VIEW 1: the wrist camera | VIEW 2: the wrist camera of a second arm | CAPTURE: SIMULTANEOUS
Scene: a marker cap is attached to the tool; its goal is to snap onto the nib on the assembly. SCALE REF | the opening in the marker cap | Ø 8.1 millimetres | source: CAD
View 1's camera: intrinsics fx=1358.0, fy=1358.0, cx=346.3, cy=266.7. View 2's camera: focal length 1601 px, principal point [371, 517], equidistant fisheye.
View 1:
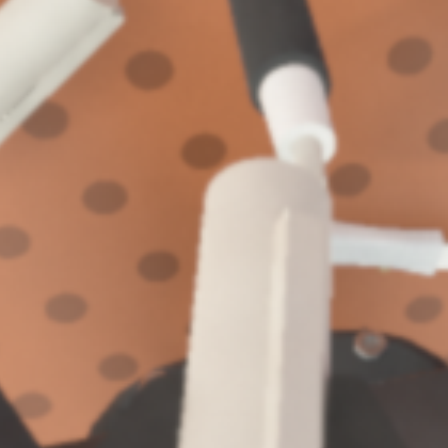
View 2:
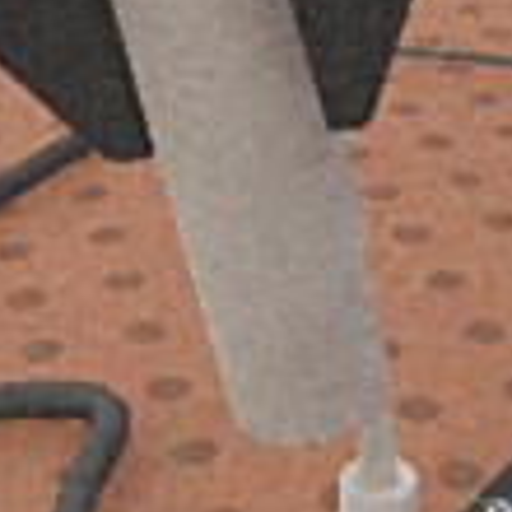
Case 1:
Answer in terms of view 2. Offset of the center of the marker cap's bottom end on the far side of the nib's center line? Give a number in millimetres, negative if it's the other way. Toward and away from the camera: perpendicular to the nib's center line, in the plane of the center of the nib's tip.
0.3
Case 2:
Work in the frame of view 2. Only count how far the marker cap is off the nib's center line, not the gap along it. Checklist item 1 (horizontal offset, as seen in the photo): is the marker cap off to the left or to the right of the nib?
Left
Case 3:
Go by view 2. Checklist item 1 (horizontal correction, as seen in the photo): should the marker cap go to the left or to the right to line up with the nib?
Right
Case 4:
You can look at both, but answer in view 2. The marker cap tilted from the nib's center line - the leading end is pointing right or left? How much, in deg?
11 degrees right
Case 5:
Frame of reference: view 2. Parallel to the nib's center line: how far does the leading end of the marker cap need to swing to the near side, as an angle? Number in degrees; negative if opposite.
2
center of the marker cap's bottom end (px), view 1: [268, 203]
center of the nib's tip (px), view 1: [316, 187]
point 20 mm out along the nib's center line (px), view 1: [355, 336]
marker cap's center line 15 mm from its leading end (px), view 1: [261, 321]
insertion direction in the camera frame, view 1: [-0.18, -0.68, 0.71]
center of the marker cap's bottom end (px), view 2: [312, 396]
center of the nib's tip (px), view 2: [378, 411]
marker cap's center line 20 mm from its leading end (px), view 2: [251, 160]
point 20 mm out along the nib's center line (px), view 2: [380, 168]
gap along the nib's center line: 1.2 mm
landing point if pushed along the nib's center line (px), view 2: [313, 409]
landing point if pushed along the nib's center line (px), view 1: [266, 195]
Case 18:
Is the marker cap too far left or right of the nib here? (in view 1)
left
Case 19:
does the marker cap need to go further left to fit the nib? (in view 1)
no
